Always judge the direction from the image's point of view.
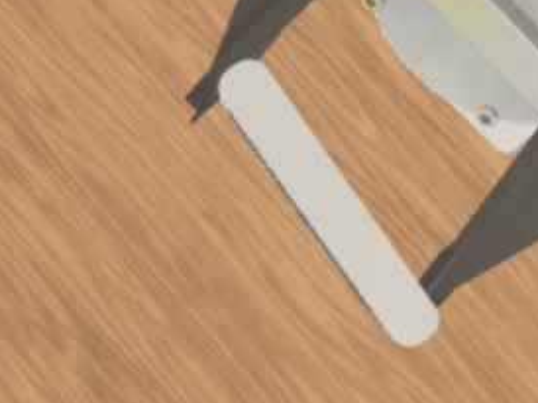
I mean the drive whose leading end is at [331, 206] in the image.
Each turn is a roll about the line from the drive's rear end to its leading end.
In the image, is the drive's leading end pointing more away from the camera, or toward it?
toward
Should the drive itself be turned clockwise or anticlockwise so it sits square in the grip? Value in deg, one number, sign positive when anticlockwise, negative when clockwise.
10.6
